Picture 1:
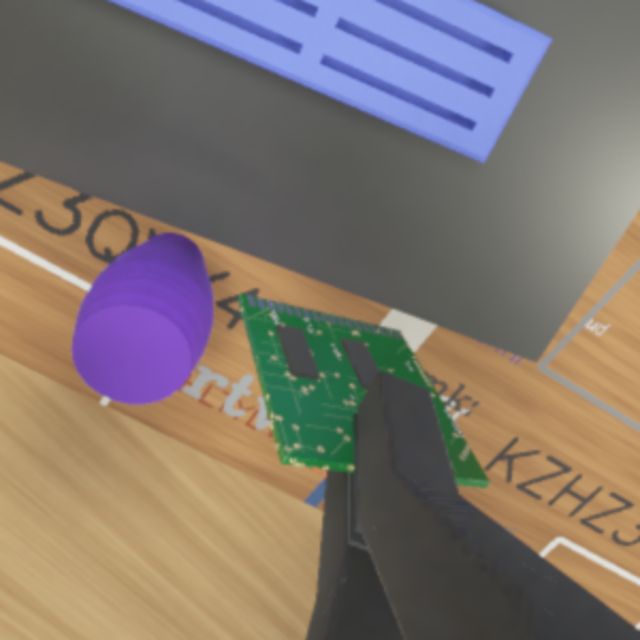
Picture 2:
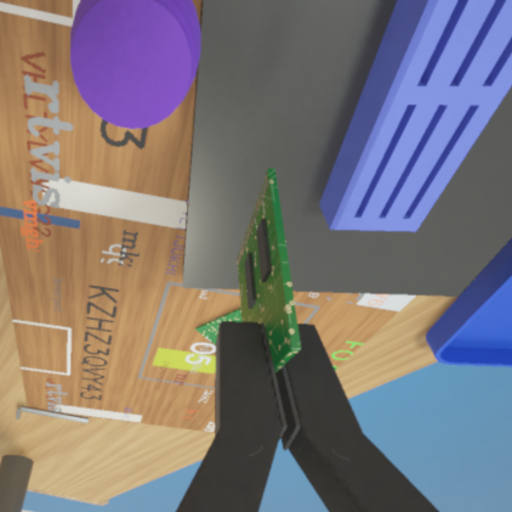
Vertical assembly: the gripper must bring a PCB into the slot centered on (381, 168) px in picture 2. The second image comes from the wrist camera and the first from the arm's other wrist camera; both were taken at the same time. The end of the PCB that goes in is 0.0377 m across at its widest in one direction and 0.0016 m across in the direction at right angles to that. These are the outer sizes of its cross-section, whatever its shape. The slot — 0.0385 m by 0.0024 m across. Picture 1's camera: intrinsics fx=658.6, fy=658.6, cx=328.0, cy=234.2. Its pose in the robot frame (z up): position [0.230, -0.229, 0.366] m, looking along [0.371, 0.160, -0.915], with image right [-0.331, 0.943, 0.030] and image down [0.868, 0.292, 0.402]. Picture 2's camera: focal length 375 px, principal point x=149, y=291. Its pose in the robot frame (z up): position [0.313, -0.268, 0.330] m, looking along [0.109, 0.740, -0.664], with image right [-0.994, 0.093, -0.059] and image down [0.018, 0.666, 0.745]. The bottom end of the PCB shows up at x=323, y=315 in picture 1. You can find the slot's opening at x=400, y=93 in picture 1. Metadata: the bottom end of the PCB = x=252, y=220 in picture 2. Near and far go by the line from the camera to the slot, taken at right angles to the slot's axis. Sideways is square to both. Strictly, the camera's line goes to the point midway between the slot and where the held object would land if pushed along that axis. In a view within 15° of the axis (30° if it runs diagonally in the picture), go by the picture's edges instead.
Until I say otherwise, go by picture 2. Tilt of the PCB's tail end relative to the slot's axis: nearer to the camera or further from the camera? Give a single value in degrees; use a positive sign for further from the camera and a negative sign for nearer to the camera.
12
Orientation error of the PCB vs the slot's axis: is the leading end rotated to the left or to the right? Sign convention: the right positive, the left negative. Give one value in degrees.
8
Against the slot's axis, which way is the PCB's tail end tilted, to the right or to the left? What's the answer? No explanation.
Left
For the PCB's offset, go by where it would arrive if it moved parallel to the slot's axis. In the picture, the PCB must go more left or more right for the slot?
More right
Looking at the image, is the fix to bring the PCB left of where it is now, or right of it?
The fix is to bring it right.
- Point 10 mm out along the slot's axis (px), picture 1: x=406, y=103
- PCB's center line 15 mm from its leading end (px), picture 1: x=343, y=360
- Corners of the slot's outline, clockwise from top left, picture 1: x=323, y=53, x=477, y=122, x=472, y=131, x=319, y=63
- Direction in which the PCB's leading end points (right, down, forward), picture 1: [-0.26, -0.47, 0.84]
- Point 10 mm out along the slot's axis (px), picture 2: x=393, y=185
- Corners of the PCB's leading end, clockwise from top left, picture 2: x=267, y=167, x=275, y=168, x=242, y=257, x=237, y=257
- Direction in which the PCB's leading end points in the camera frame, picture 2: [0.05, -0.89, 0.46]
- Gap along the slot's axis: 29.0 mm
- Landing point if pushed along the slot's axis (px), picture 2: x=241, y=164
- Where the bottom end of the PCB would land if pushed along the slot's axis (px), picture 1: x=320, y=255
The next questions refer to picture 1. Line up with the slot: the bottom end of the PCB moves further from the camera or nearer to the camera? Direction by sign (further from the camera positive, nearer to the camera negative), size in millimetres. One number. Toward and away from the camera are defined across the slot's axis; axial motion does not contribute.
-34.9
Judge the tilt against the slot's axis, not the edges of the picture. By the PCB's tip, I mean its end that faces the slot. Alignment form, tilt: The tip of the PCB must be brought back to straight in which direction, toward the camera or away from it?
The tip must be brought back 8° away from the camera.
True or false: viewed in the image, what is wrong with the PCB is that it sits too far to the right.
False
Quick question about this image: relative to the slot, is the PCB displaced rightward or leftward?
It's displaced leftward.
